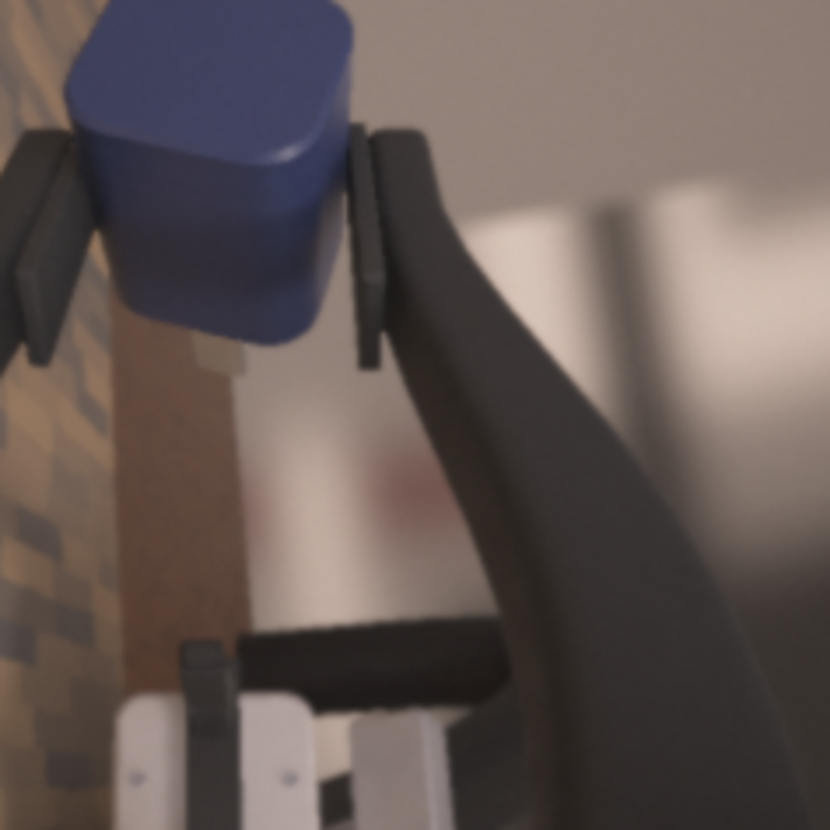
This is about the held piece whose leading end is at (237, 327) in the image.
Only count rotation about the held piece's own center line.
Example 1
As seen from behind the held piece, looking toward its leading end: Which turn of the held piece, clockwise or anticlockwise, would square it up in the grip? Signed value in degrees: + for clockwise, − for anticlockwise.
-15.1

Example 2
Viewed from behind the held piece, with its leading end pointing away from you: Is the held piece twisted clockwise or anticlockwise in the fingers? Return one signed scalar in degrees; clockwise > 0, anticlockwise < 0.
15.1
